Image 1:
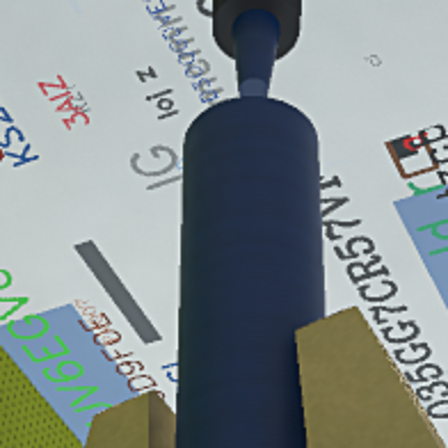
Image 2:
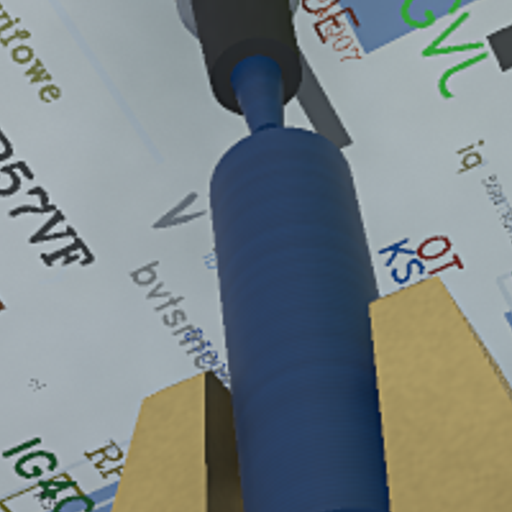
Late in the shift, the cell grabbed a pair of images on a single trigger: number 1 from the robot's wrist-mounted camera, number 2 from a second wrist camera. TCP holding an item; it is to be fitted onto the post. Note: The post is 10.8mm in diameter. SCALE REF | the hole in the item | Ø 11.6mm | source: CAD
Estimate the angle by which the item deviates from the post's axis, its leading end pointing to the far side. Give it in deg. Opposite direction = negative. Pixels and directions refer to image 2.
4

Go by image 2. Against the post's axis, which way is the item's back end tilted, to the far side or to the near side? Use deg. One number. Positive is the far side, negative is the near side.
-4

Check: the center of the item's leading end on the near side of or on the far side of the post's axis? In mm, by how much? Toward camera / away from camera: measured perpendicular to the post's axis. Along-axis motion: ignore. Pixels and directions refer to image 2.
0 mm

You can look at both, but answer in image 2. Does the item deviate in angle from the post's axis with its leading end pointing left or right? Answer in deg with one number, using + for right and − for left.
1
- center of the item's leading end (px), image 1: [250, 144]
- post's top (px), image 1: [253, 90]
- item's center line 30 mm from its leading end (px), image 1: [252, 376]
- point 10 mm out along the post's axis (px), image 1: [250, 153]
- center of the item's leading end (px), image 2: [280, 187]
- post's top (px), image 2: [268, 136]
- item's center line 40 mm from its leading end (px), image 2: [327, 464]
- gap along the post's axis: 9 mm
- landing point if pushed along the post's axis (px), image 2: [269, 136]
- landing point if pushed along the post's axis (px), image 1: [252, 91]
